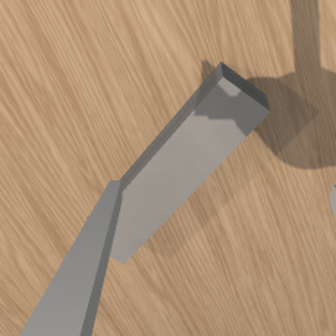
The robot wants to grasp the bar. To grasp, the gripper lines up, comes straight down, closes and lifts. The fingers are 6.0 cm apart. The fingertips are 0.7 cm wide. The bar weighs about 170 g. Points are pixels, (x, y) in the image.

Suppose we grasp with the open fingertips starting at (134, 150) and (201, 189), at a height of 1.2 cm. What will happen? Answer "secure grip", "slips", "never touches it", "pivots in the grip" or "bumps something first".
secure grip
